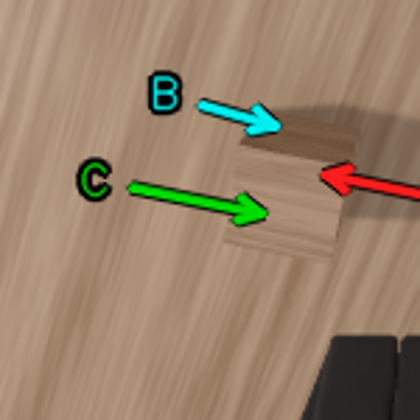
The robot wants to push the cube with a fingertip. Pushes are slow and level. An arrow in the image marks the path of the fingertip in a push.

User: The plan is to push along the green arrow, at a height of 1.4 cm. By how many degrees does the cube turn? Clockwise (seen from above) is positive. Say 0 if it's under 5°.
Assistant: -31
